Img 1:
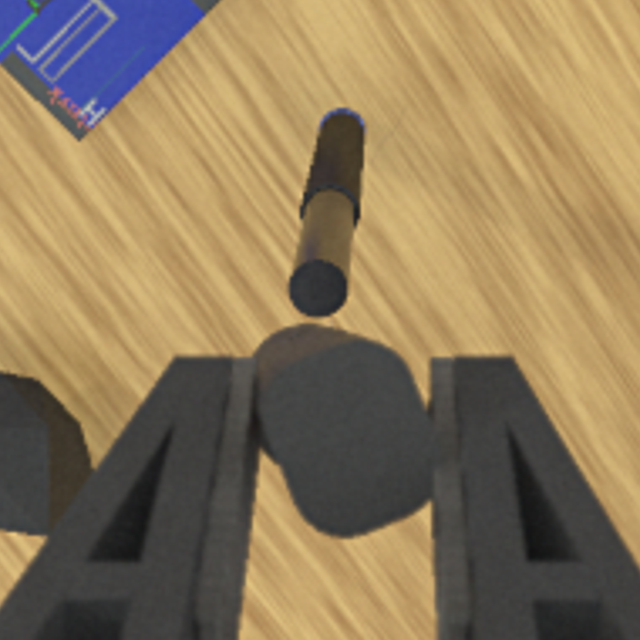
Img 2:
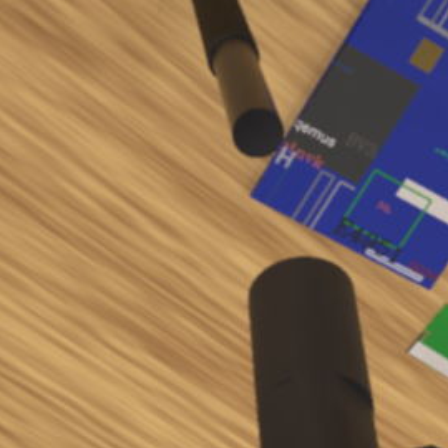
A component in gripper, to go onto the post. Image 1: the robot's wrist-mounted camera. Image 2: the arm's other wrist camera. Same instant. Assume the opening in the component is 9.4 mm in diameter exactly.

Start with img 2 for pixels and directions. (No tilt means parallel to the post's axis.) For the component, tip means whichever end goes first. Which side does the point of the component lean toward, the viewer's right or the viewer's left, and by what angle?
The viewer's right, 7.0°

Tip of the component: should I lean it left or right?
Left.

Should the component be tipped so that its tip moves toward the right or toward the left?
Its tip should move toward the left.

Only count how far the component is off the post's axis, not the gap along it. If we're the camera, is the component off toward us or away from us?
away from us

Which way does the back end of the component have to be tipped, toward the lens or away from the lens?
Toward the lens

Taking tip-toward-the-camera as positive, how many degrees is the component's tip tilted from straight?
15.6 degrees
